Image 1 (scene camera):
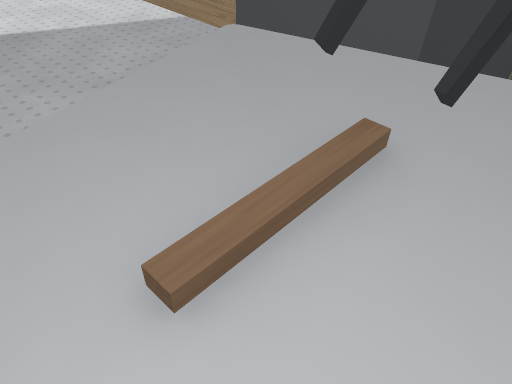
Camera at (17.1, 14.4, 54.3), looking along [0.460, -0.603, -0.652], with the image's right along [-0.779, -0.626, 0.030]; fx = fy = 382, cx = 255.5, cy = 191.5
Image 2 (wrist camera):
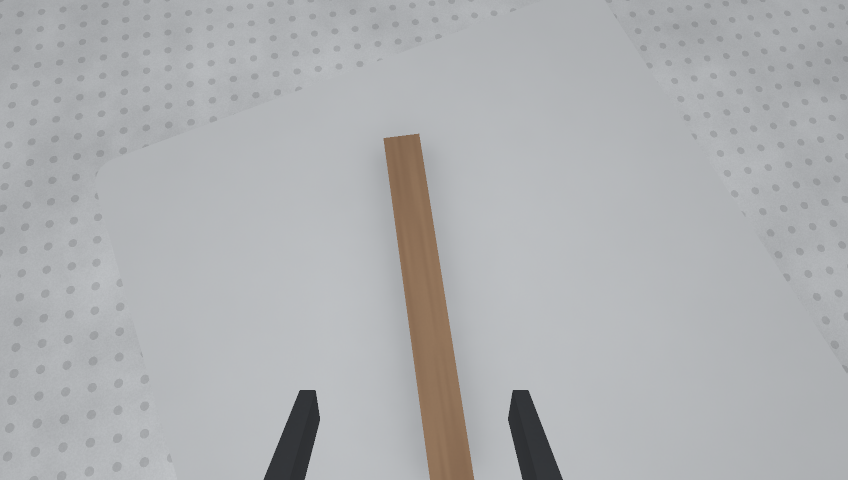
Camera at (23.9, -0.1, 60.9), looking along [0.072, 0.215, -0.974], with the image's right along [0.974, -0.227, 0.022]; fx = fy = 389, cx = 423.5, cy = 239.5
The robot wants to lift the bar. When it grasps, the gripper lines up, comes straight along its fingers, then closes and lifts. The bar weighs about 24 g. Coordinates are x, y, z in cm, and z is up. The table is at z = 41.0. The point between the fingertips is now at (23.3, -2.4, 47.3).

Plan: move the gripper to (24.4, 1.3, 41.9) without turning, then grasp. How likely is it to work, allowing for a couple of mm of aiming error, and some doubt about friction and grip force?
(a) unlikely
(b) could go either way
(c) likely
c
